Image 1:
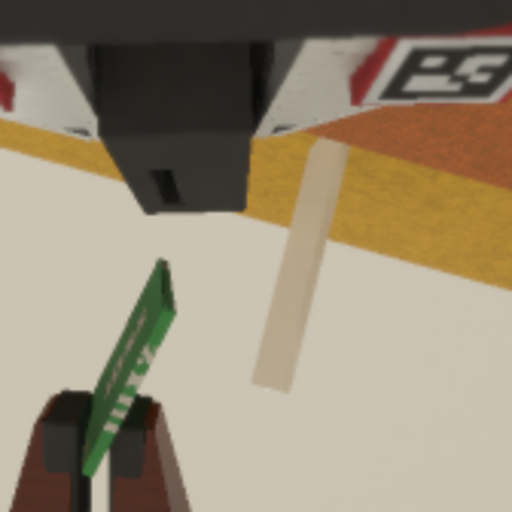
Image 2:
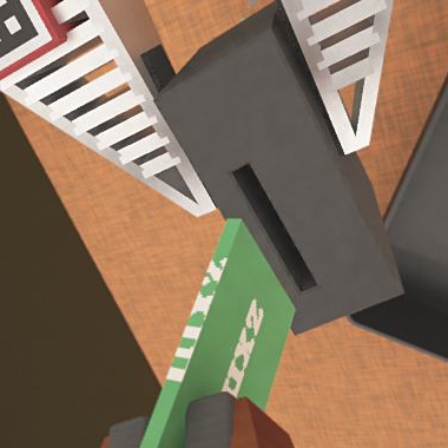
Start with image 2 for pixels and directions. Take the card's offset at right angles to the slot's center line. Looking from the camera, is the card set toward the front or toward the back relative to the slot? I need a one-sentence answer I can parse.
It is set toward the front.
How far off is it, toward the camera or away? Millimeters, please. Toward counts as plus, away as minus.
+1.9 mm
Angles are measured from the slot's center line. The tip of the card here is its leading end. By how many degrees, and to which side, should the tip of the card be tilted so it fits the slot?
12° to the left
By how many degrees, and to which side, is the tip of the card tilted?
12° to the right
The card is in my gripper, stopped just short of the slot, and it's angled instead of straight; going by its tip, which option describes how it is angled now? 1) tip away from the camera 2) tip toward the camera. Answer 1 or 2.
2
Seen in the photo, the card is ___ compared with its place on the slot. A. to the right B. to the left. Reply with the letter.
B
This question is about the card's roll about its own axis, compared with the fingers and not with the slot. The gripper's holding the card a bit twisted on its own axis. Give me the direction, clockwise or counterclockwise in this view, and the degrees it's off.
Clockwise, 9°
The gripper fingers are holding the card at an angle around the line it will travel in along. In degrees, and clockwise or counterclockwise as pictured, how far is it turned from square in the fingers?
9 degrees, clockwise
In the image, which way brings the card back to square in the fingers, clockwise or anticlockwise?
anticlockwise
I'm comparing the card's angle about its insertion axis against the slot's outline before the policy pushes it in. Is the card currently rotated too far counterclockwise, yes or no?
No.
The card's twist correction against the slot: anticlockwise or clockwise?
The twist correction is anticlockwise.
